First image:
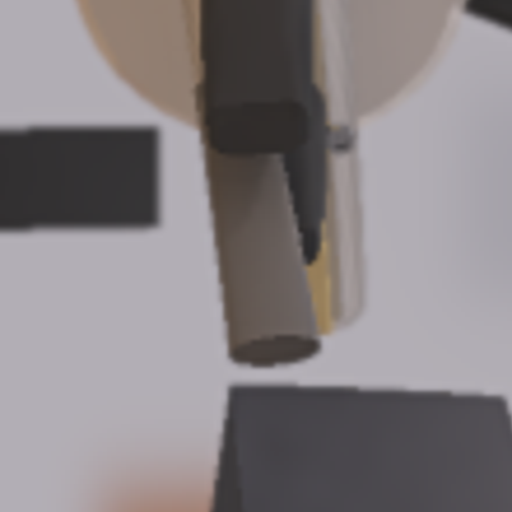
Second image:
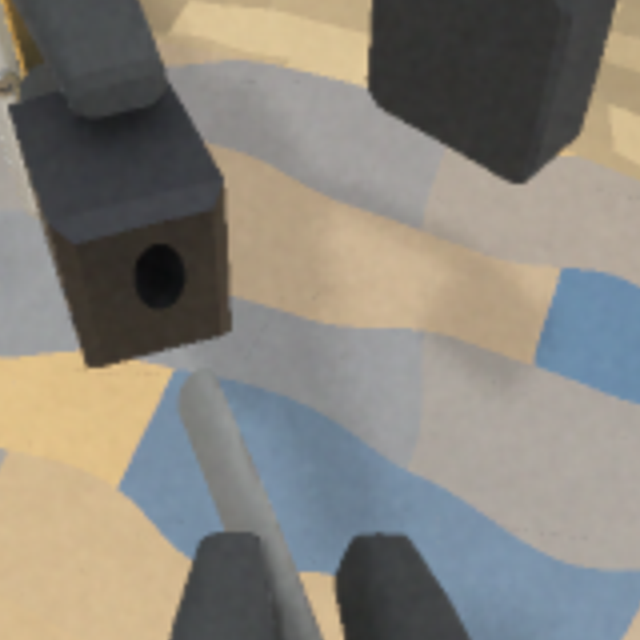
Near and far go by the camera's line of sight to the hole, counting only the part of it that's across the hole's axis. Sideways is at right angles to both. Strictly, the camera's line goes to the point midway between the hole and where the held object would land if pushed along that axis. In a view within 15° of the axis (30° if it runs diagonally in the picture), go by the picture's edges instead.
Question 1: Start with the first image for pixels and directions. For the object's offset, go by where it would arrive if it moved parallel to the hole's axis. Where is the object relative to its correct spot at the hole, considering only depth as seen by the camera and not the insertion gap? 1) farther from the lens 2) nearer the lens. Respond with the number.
2
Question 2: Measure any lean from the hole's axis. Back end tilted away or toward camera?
toward
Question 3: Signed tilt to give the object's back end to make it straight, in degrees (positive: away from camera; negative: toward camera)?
+2°
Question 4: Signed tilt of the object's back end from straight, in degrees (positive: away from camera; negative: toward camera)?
-2°
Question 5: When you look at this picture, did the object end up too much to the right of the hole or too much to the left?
left
